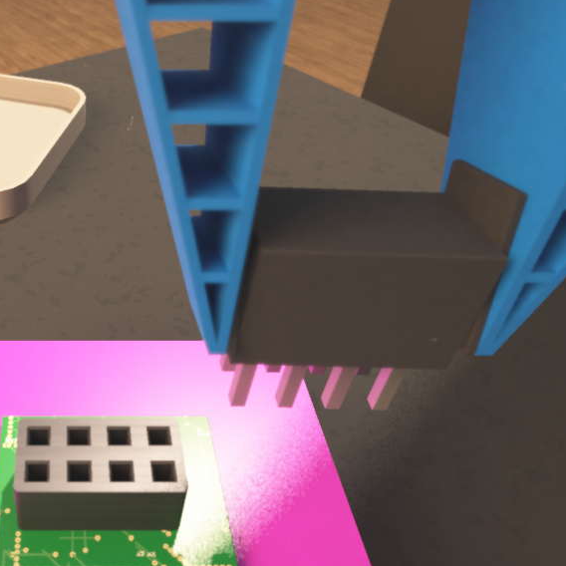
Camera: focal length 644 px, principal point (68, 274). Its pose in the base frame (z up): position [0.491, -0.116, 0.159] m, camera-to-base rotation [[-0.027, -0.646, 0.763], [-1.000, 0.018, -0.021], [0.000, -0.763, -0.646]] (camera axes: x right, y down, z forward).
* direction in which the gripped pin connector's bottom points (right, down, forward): [-0.04, 0.79, 0.61]
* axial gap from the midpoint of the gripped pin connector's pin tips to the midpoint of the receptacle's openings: 20.1 mm
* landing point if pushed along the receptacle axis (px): (275, 452)
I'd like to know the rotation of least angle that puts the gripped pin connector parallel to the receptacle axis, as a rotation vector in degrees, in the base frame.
[-2, -2, 0]
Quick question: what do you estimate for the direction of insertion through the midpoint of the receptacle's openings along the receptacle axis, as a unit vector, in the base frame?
[0.00, 0.00, -1.00]
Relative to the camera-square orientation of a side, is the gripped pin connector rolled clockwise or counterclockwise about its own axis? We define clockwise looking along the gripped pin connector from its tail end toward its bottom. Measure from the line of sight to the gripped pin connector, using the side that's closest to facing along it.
counterclockwise
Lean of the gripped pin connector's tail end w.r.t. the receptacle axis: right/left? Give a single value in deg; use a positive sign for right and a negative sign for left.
1.4
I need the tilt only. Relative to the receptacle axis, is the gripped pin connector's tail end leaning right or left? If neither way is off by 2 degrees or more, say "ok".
ok
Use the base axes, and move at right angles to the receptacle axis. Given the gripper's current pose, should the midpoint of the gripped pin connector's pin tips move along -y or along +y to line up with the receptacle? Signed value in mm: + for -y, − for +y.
-34.3
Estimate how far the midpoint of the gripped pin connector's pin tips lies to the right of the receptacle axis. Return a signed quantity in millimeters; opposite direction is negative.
32.6
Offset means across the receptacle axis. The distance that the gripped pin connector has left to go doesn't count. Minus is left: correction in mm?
-32.6 mm
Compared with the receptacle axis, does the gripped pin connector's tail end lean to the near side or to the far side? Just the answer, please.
far side
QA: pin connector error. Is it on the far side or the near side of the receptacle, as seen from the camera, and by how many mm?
Far side, 10.6 mm
